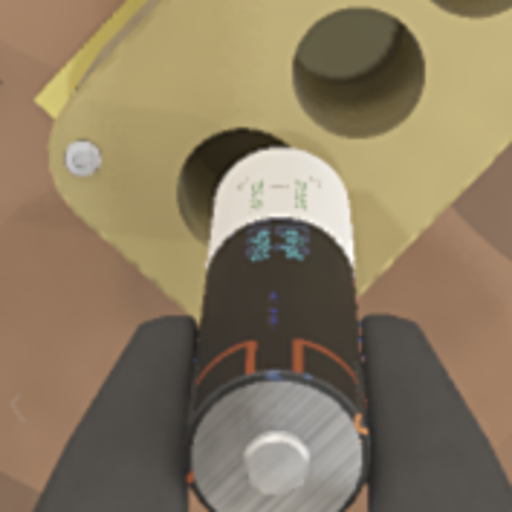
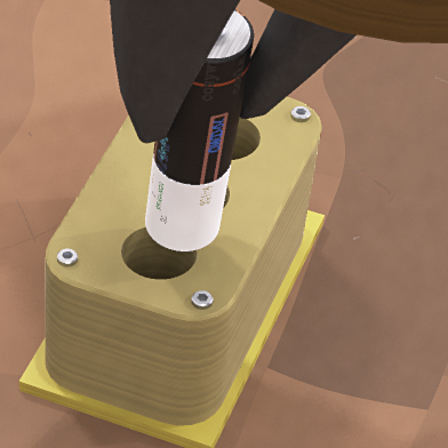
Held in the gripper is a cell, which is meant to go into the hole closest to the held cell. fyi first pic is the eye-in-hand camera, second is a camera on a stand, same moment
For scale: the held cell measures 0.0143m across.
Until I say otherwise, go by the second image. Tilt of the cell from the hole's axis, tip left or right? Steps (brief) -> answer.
Tip at (182, 223)
30 mm back along its center line: (198, 114)
If it were straight, that would be at (193, 102)
The difference has a component of 6.4 px right
At about 5.66 px/mm, that's 6.4 / 5.66 = 1.1 mm
Its back end leans asin(1.1 / 30) = 2° that way, so its tip points left
Answer: Left

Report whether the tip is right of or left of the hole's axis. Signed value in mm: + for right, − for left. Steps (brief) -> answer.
Tip at (182, 223), hole at (159, 252)
Gap along the axis ≈ 6.5 mm
Pushed straight in, it lands at (179, 247)
Its miss has a component of 20.3 px right
Scale that way ≈ 5.15 px/mm
Offset = 20.3 / 5.15 = 3.9 mm
Answer: 3.9

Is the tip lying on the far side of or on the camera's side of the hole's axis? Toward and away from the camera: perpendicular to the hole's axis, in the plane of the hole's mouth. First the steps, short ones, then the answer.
The second image: tip at (182, 223), hole at (159, 252)
The first image: tip at (281, 210), hole at (243, 192)
Let g be the gap along the axis, d the offset away from the second image's camera, and s the offset to the right in the second image
s ≈ 3.9 mm
In the second image it looks 5.8 mm out along the axis: 0.71 g + 0.71 d - 0.01 s = 5.8
In the first image it looks 1.5 mm out along the axis: 0.26 g - 0.9 d + 0.34 s = 1.5
Solving: g = 6.5 mm, d = 1.7 mm
Answer: Far side

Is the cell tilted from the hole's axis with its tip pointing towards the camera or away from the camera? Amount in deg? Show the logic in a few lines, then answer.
If it were straight, the cell would be seen about 46° from end-on
It's seen about 40° from end-on
Its back end leans 46 - 40 = 6° towards the camera, so its tip points away from the camera
Answer: Away, 6°
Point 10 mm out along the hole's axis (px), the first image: (240, 218)
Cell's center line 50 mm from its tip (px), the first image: (276, 458)
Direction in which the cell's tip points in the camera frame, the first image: [-0.01, -0.26, 0.97]
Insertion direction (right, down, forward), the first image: [-0.02, -0.15, 0.99]
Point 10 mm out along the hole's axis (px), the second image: (162, 215)
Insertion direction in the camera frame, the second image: [0.04, 0.63, 0.77]
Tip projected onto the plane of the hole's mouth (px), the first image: (281, 194)

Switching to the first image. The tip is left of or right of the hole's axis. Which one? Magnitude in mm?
Right, 4.3 mm

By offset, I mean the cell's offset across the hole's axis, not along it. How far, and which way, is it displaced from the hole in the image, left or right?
4.3 mm right

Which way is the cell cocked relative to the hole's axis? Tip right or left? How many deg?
0°

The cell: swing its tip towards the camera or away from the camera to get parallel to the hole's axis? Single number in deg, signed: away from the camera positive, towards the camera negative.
6

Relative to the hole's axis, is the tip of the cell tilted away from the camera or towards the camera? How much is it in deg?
Towards, 6°
